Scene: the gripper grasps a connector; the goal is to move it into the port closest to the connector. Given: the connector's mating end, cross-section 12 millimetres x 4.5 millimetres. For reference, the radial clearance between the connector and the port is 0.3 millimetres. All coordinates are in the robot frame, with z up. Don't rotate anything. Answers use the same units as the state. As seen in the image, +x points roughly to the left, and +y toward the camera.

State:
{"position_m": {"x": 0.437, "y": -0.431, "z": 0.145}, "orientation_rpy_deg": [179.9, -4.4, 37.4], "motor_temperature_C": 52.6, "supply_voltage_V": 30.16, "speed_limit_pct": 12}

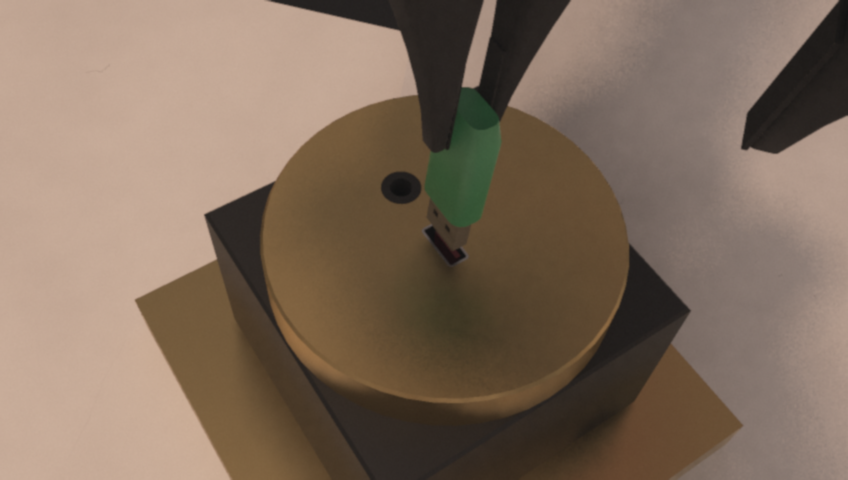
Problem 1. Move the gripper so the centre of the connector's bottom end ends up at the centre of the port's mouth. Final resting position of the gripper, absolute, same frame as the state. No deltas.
{"x": 0.437, "y": -0.431, "z": 0.139}

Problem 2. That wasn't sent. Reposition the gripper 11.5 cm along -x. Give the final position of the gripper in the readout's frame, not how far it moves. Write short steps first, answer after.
Now at {"x": 0.437, "y": -0.431, "z": 0.145}
Move by {"x": -0.115, "y": 0.000, "z": 0.000}
x: 0.437 - 0.115 = 0.322
y: -0.431 + 0.000 = -0.431
z: 0.145 + 0.000 = 0.145
Answer: {"x": 0.322, "y": -0.431, "z": 0.145}
